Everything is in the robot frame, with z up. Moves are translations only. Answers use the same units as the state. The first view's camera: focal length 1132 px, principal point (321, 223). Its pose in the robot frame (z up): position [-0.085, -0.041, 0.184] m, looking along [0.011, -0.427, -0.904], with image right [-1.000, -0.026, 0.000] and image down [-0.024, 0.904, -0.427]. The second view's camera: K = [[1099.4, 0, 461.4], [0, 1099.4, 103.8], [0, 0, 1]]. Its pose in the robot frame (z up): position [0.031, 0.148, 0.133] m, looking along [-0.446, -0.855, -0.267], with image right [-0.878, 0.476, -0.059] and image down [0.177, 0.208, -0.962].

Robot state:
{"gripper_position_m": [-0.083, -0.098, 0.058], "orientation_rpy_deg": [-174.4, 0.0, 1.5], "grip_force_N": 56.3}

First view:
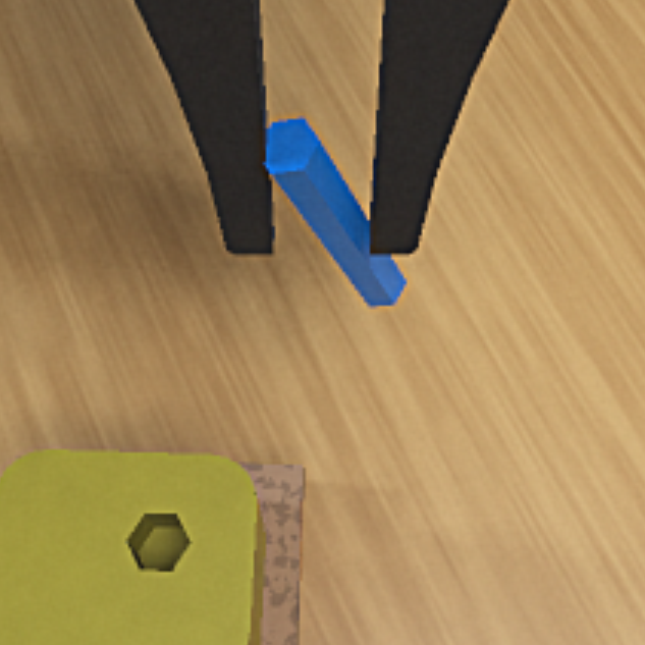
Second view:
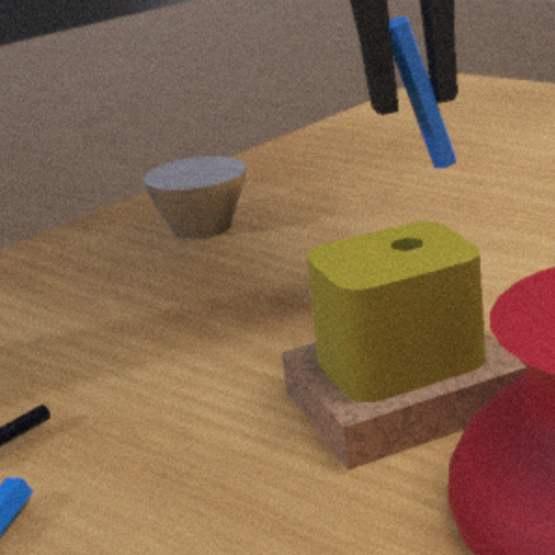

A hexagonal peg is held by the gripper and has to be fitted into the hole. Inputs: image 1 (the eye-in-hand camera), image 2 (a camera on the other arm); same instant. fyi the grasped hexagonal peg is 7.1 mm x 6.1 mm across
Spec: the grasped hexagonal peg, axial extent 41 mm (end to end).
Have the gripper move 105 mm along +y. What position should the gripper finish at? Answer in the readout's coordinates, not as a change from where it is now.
[-0.083, 0.007, 0.058]

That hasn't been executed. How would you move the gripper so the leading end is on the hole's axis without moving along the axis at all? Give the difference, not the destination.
[0.028, 0.034, 0.000]
